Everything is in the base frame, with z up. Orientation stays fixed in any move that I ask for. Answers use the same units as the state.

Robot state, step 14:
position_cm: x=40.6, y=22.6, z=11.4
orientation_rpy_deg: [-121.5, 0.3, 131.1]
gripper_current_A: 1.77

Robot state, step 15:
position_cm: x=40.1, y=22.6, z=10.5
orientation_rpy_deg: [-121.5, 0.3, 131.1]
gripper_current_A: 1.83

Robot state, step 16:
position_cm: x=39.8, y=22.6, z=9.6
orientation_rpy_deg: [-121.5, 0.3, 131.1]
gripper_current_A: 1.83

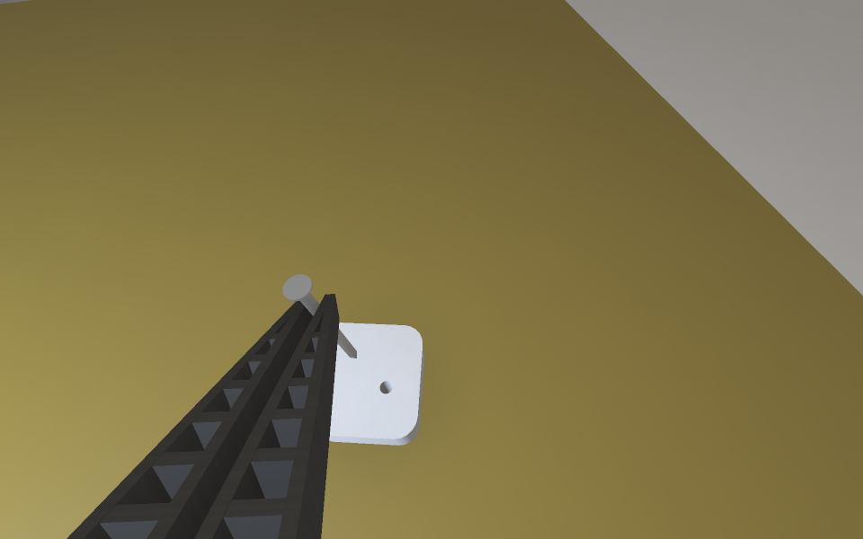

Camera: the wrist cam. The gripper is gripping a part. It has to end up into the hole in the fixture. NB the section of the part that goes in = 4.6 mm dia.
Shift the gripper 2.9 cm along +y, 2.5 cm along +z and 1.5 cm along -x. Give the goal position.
x=38.3, y=25.5, z=12.1

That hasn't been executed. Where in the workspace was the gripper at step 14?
x=40.6, y=22.6, z=11.4
